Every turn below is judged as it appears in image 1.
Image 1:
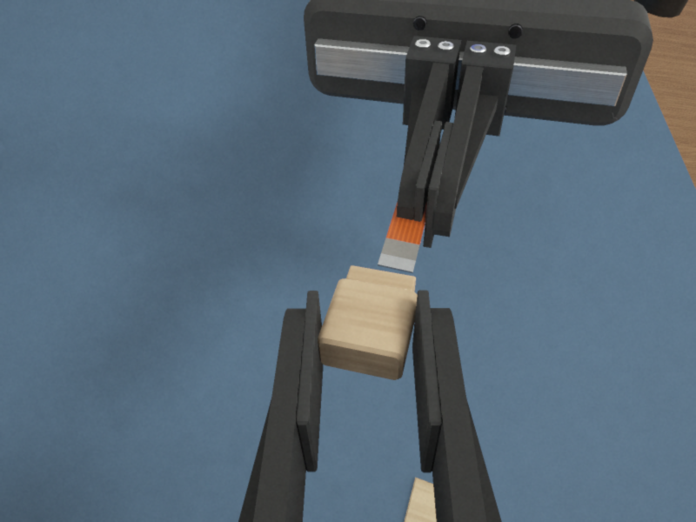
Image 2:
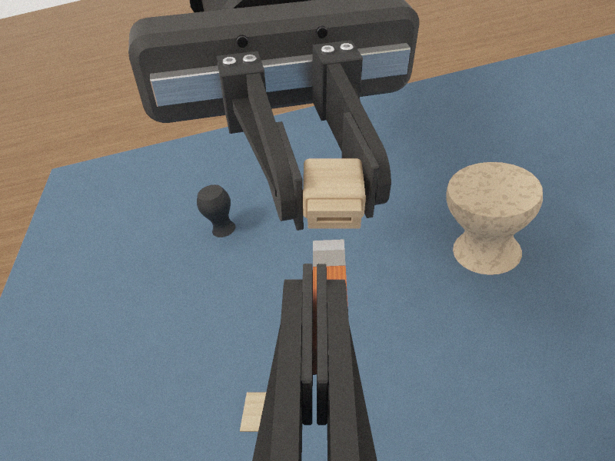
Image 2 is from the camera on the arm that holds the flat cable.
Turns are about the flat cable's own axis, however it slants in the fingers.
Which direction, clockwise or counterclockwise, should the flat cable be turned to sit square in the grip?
counterclockwise
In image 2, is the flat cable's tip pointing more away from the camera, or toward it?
away
